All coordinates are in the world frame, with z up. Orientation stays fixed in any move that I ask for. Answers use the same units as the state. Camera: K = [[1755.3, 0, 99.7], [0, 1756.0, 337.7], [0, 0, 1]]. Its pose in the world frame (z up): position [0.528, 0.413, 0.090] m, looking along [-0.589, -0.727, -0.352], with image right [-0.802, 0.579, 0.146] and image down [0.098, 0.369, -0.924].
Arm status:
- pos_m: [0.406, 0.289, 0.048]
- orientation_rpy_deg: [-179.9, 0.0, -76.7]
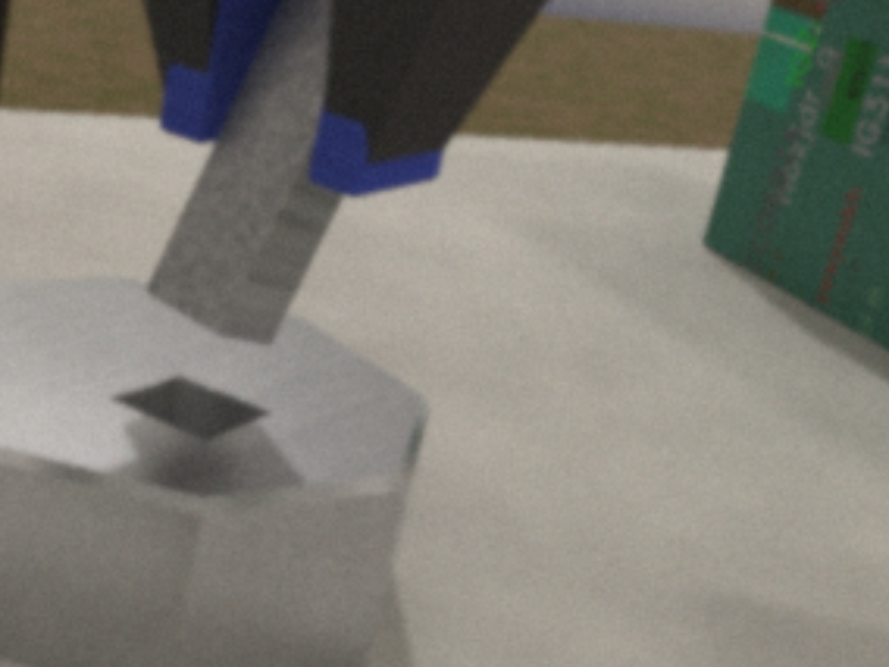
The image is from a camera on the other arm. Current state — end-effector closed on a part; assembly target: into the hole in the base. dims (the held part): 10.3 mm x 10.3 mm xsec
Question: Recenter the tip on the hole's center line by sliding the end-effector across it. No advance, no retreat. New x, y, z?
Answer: [0.408, 0.291, 0.048]
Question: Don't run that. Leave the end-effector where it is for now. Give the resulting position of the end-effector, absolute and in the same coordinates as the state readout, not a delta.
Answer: [0.406, 0.289, 0.048]
